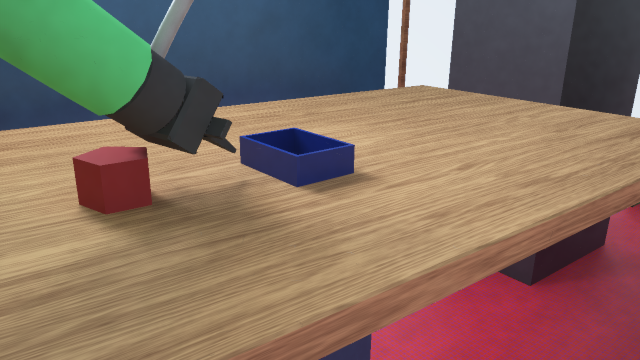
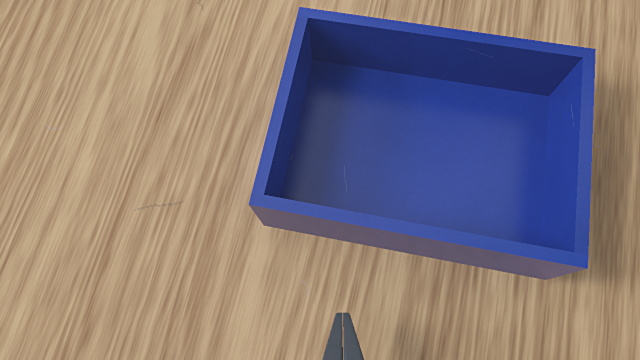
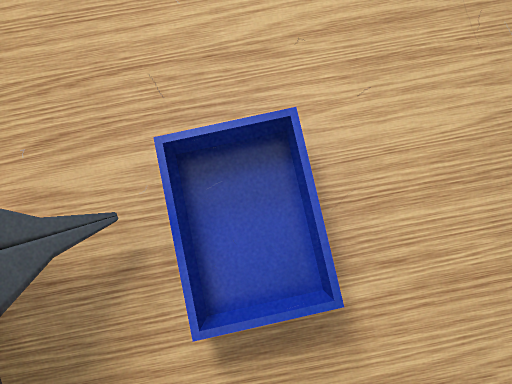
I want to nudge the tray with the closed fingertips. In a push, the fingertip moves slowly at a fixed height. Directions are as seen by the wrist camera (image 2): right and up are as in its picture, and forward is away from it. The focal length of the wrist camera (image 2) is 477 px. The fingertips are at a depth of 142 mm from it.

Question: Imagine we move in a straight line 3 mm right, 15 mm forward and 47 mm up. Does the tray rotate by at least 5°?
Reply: Yes.

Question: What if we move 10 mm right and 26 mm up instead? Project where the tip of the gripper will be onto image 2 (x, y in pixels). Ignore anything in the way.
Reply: (376, 228)
